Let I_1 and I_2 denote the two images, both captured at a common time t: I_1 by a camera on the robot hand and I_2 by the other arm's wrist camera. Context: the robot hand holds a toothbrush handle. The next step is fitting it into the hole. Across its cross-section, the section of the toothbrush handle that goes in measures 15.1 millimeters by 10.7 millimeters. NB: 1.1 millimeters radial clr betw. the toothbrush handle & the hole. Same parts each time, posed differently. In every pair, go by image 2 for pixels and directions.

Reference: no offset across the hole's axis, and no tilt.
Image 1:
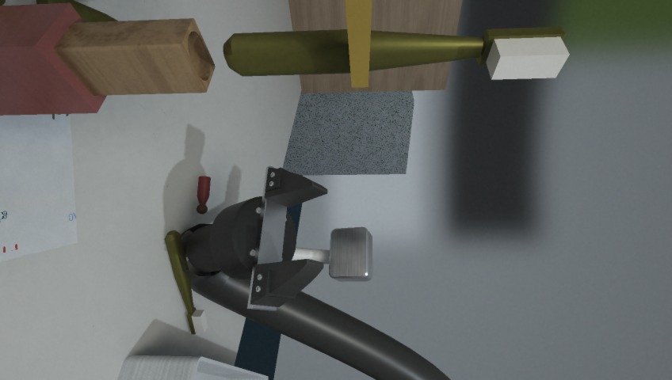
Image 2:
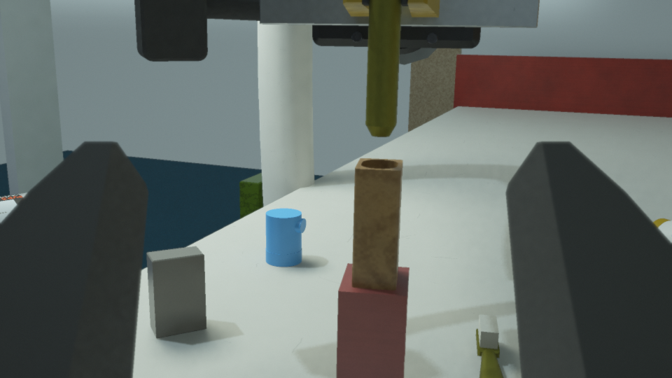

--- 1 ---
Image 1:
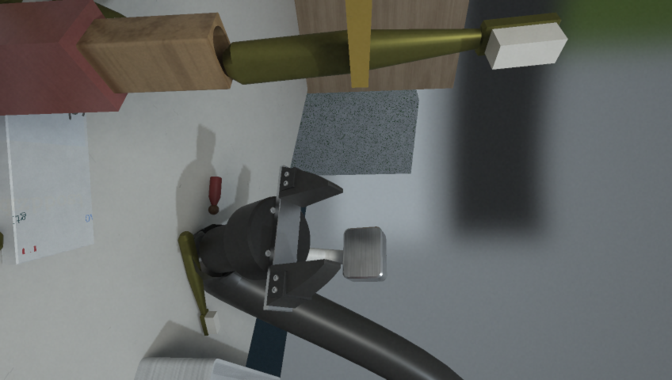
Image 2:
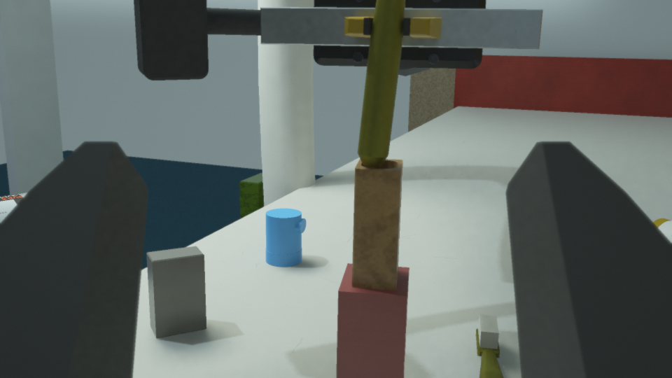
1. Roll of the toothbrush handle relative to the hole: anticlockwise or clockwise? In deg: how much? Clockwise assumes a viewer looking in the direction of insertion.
0°
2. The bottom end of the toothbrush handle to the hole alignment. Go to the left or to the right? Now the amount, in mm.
Right, 2.8 mm
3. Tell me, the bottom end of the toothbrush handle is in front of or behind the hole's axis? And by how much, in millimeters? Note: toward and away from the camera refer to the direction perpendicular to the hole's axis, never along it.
In front, 3.3 mm
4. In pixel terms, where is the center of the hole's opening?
(379,164)

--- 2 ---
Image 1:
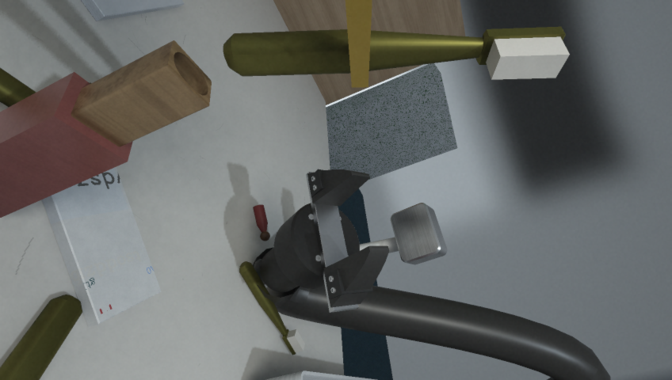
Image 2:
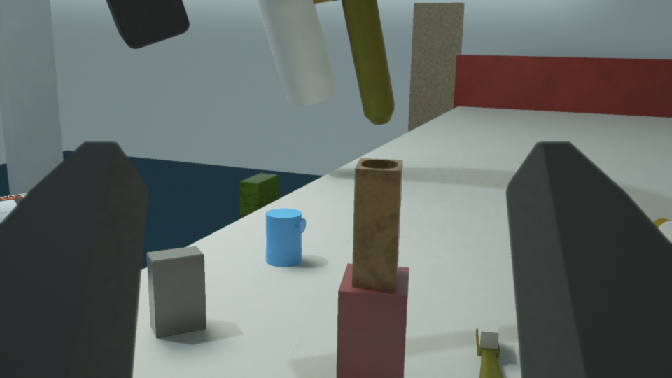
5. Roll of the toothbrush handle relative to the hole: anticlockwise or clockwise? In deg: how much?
0°
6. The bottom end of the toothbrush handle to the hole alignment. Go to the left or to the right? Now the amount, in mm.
0.0 mm
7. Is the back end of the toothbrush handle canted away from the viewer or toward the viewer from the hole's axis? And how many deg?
Toward, 18°
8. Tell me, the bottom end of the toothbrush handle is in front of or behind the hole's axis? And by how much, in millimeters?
Behind, 0.2 mm
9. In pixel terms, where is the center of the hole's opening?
(379,164)
